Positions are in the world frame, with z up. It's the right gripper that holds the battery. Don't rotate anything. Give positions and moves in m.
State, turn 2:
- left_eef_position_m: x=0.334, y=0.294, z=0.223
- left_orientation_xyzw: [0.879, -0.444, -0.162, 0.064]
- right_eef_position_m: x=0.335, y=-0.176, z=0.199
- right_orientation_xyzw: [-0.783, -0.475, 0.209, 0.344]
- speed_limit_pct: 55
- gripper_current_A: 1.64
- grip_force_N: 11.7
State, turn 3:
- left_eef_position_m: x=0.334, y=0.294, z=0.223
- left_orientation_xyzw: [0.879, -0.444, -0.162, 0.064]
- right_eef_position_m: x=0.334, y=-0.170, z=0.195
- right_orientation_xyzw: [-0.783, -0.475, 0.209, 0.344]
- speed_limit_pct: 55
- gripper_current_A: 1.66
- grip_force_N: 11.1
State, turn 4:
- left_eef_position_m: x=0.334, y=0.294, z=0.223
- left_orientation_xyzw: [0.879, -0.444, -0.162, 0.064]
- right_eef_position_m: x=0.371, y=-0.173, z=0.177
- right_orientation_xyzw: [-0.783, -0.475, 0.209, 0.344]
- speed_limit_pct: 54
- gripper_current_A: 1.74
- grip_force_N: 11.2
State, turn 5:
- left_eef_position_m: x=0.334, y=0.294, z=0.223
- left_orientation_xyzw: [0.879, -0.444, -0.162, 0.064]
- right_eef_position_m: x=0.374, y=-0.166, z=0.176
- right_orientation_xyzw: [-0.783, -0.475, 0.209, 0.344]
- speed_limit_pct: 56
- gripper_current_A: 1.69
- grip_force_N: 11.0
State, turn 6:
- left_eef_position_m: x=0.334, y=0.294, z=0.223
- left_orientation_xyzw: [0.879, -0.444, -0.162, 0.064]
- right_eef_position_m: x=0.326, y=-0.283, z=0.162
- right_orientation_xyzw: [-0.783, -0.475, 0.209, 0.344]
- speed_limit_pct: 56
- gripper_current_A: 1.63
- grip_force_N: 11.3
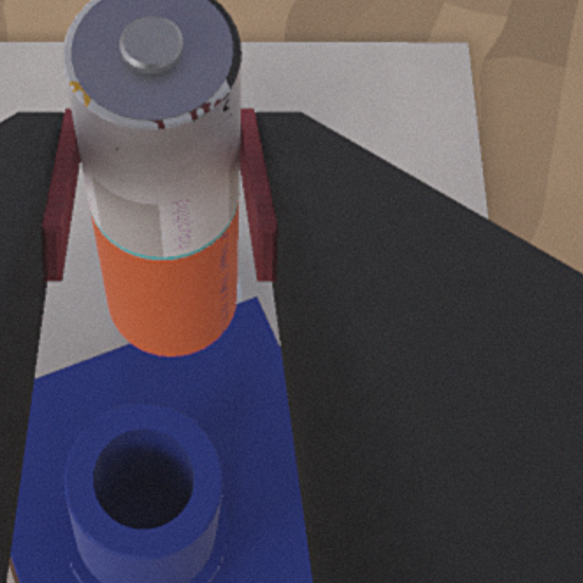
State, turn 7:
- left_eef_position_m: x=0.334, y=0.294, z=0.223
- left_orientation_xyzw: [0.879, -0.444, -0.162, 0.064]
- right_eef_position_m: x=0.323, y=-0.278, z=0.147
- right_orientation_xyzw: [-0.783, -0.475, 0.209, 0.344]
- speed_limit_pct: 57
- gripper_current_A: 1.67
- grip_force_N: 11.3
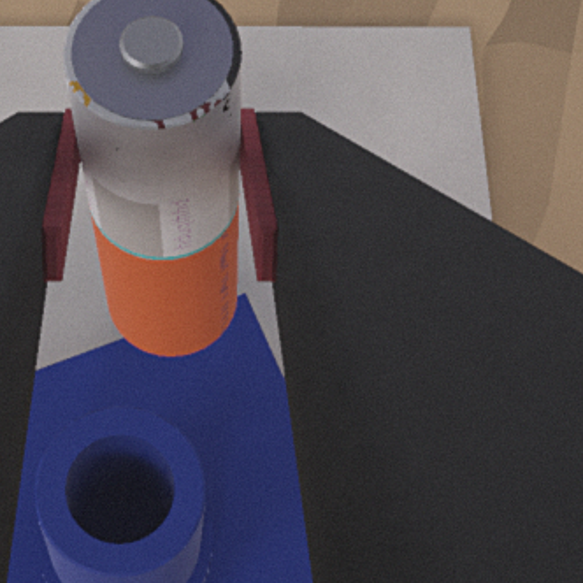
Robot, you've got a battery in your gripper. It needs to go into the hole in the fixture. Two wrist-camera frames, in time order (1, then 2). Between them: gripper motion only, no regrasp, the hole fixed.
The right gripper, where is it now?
x=0.323, y=-0.278, z=0.147

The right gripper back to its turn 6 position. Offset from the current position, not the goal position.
x=0.003, y=-0.005, z=0.015
